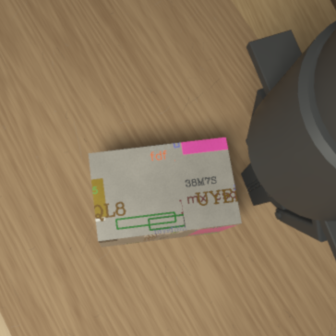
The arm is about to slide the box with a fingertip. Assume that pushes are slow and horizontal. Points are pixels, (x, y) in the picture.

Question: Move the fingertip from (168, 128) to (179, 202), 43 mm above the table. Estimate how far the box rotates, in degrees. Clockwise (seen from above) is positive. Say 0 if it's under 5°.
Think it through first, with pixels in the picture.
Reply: In the picture, it goes mostly down.
The center of mass is at (158, 196).
The push's line passes right of the center of mass.
Pushing down, right of the center of mass, turns it clockwise.
Answer: 39
